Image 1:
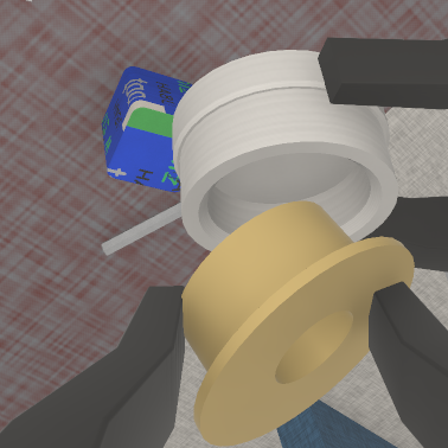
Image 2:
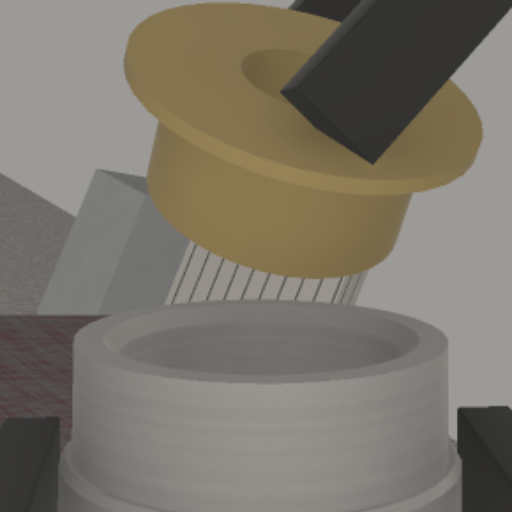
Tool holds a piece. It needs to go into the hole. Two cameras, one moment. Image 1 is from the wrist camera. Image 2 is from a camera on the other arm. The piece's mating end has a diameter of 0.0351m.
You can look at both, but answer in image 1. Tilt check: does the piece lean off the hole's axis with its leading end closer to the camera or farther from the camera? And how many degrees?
2° farther

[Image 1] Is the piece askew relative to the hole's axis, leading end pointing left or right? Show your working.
Leading end at (256, 271)
10 mm back along its center line: (287, 311)
If it were straight, that would be at (262, 322)
The difference has a component of 26.5 px right
At about 5.47 px/mm, that's 26.5 / 5.47 = 4.8 mm
Its back end leans asin(4.8 / 10) = 29° that way, so its leading end points left
Final answer: left

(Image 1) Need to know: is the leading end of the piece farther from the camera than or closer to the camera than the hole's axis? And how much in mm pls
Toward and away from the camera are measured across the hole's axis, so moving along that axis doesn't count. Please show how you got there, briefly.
Image 1: leading end at (256, 271), hole at (290, 208)
Image 2: leading end at (273, 197), hole at (260, 334)
Let g be the gap along the axis, d the offset away from image 1's camera, and s the offset to the right in image 1
s ≈ -8.5 mm
In image 1 it looks 10.7 mm out along the axis: 0.85 g + 0.52 d + 0.02 s = 10.7
In image 2 it looks 1.6 mm across the axis (right is positive): -0.91 d + 0.41 s = 1.6
Solving: g = 16.2 mm, d = -5.6 mm
Final answer: 5.6 mm closer
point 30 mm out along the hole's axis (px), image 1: (312, 349)
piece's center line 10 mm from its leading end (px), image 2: (290, 134)
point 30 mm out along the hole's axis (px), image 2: (262, 94)
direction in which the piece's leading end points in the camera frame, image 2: [-0.23, 0.91, 0.35]
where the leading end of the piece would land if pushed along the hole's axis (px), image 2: (272, 318)
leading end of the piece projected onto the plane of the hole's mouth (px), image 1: (248, 199)

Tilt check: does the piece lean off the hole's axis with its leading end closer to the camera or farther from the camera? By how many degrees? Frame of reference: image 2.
26° farther

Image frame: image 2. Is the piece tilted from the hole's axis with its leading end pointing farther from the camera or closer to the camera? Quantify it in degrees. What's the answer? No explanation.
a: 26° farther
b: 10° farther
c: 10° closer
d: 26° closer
a
